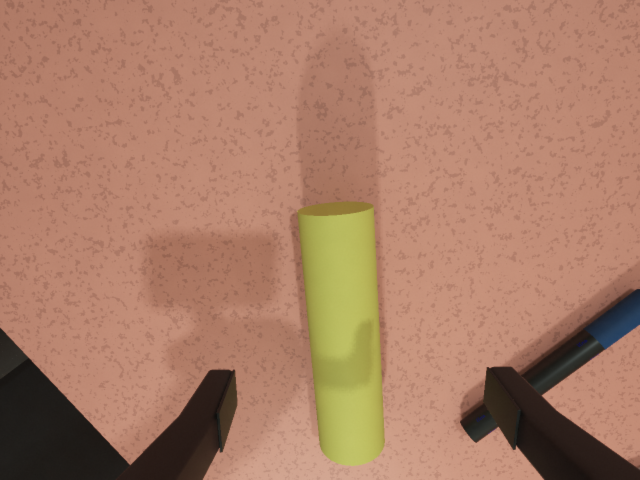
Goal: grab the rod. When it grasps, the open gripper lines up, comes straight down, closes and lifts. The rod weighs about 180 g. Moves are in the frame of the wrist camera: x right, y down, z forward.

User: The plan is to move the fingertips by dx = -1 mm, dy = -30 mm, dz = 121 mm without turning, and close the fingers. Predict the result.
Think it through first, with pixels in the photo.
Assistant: Open fingertips: (278, 257) and (394, 256)
Their height above the table: 16 mm
Way in: clear.
The fingers overlap it by 26 mm from their tips.
Width at the pads: 42 mm
Once gripped, the pads press on it about 5° from head-on.
Weight: about 180 g
Center of mass: (344, 333), 46 mm horizontally from the middle of where it's gripped
The pads can hold that.
Answer: It's held firmly, and lifts cleanly.
